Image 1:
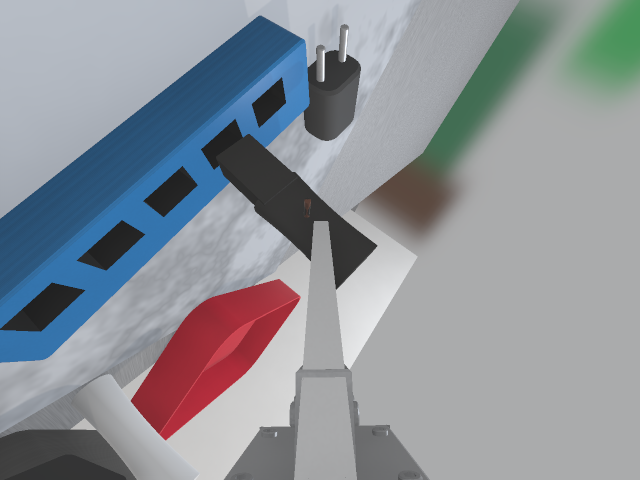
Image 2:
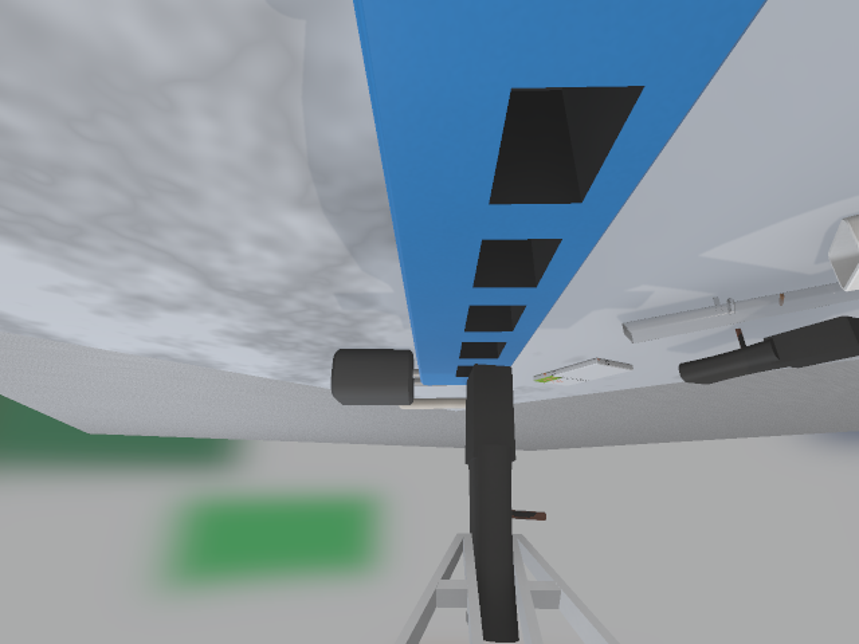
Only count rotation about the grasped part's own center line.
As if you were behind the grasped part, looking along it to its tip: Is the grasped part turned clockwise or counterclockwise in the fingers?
clockwise
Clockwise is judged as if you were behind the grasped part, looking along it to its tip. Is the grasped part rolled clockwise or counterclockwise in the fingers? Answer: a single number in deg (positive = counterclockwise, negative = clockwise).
-4
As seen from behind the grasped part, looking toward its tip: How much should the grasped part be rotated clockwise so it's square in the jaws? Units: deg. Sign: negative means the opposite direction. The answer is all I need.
-4
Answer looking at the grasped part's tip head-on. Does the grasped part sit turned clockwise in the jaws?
no
